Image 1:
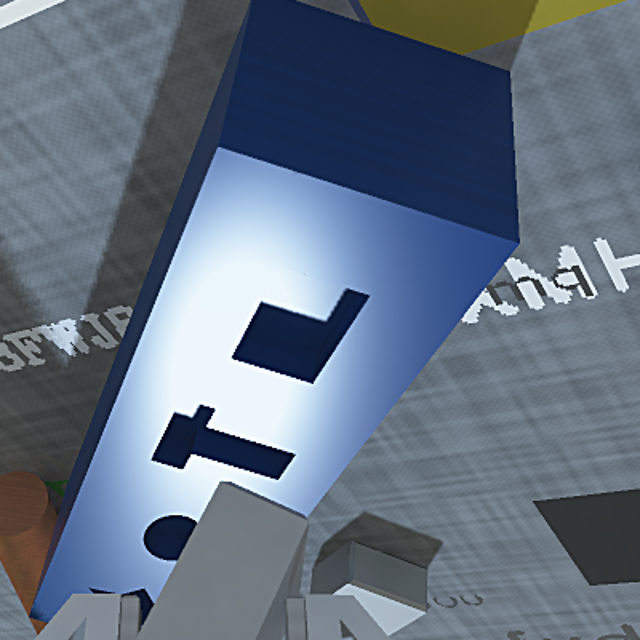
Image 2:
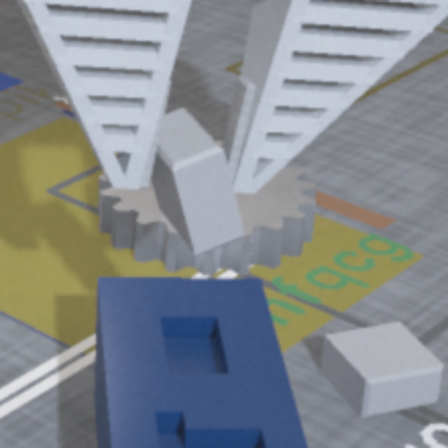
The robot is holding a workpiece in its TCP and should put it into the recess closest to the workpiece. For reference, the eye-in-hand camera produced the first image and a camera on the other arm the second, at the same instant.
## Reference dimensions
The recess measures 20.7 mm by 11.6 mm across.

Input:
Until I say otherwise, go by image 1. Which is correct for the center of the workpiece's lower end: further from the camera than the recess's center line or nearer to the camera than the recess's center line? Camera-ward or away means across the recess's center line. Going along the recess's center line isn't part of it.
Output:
further
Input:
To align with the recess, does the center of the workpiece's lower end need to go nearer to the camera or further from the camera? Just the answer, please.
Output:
nearer
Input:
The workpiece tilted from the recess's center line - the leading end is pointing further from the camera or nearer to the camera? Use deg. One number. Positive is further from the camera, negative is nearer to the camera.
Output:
-1
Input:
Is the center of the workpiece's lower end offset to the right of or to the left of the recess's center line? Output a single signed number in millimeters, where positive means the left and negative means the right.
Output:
0.5
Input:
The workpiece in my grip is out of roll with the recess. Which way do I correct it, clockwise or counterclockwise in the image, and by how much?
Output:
Clockwise, by 16°.
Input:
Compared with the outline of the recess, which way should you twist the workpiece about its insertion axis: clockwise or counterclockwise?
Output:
Twist it clockwise.
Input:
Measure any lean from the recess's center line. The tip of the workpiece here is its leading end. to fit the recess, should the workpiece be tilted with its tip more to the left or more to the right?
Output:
left
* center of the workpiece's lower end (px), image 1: (264,537)
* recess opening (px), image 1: (296,328)
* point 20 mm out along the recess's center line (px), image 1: (277,470)
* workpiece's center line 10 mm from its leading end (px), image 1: (224,620)
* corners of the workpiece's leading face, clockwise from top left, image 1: (230,481), (304,514), (295,588), (229,557)
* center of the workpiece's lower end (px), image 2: (201,225)
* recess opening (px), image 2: (193,344)
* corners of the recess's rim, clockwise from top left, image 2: (160,316), (216,316), (229,373), (168,373)
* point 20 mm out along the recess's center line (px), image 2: (199,255)
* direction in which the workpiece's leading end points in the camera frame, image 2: [0.27, 0.82, 0.50]
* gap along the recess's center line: 27.5 mm
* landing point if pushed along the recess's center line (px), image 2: (193,348)
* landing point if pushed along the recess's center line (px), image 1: (292,335)
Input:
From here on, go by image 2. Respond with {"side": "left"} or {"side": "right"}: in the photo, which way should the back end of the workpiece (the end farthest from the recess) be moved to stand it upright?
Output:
{"side": "right"}
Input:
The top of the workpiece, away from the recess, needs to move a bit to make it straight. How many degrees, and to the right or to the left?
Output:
15° to the right
